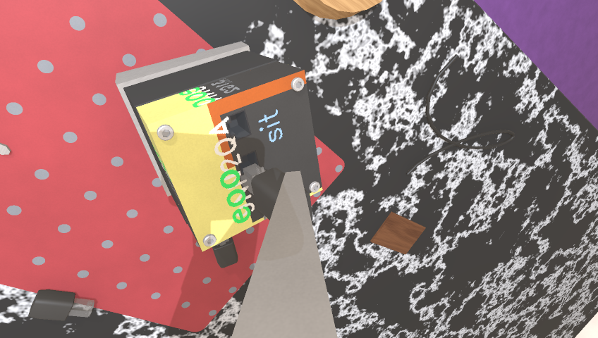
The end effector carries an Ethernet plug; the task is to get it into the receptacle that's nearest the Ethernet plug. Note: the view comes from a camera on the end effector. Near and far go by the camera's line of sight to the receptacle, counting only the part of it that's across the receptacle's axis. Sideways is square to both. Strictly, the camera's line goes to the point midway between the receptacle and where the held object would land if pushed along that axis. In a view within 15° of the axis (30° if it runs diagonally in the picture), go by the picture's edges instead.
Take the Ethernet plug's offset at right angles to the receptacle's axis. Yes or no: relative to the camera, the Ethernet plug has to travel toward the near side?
No
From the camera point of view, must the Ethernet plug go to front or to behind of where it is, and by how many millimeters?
To behind, 2.5 mm
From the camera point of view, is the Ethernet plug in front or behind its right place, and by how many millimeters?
In front, 2.5 mm
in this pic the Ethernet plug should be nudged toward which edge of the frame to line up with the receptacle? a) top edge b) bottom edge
a
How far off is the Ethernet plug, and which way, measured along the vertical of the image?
4.1 mm toward the bottom
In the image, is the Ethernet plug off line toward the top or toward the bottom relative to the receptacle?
Toward the bottom
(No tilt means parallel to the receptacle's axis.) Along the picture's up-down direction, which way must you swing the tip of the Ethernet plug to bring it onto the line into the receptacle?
Upward
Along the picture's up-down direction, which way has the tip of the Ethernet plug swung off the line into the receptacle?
Downward
